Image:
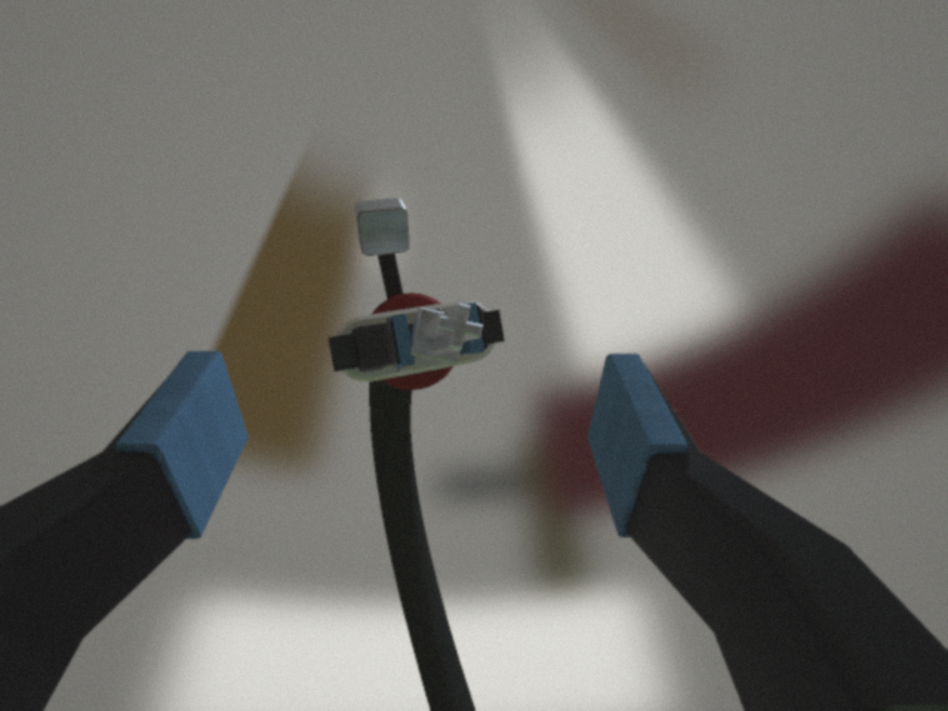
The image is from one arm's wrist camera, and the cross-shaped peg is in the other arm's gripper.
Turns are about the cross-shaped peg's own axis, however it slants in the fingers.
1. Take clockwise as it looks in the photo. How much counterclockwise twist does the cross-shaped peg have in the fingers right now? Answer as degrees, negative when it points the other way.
-22
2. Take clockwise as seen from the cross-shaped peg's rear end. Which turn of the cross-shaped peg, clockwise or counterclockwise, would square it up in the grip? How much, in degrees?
22° clockwise
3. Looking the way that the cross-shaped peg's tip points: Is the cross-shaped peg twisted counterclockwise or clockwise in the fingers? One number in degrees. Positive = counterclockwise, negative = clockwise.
+22
